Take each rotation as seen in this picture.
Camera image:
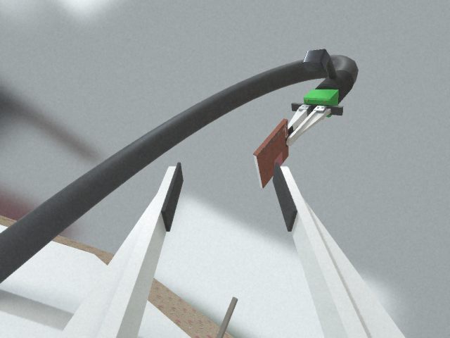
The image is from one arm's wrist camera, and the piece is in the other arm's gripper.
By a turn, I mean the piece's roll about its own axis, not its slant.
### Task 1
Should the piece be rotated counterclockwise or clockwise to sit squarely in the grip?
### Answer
Counterclockwise
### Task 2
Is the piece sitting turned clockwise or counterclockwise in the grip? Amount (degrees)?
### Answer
Clockwise, 9°
